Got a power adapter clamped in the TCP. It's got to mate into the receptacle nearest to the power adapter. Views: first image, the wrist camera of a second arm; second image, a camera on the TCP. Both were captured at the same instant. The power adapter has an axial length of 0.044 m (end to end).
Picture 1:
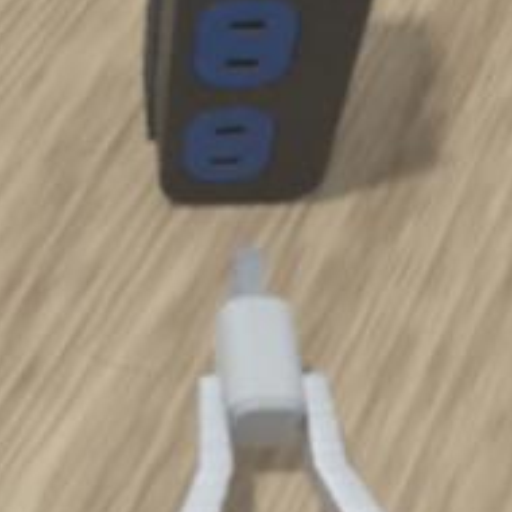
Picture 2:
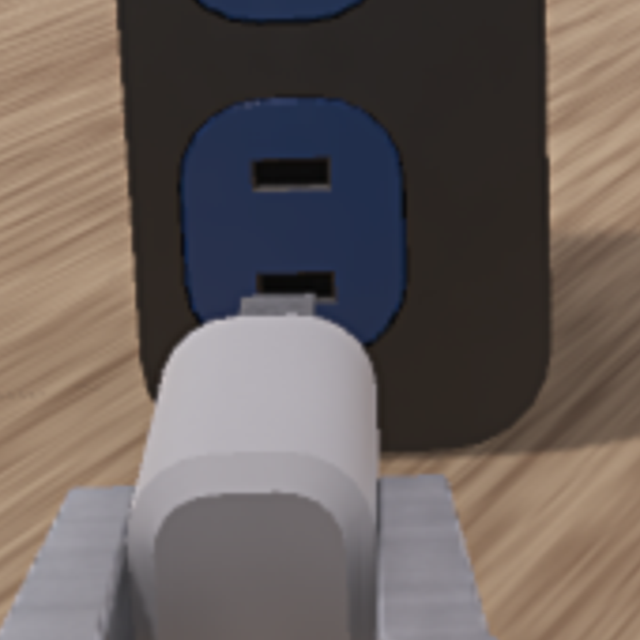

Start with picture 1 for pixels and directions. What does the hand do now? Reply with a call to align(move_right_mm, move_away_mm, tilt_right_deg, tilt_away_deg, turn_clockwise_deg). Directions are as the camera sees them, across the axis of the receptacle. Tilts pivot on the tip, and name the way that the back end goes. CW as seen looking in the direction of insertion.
align(-0.3, -0.1, 0, 0, 0)
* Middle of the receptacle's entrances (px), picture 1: (228, 147)
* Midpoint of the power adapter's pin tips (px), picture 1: (243, 263)
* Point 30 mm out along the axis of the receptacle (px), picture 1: (240, 244)
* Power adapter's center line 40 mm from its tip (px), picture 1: (262, 413)
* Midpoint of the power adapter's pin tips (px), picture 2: (282, 368)
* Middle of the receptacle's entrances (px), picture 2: (293, 231)
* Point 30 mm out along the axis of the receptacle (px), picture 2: (280, 344)
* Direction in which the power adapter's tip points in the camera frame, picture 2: [-0.02, -0.24, 0.97]
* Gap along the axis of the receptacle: 35.5 mm
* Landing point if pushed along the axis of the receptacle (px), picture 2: (297, 231)
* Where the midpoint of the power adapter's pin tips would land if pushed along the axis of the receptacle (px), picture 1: (229, 147)
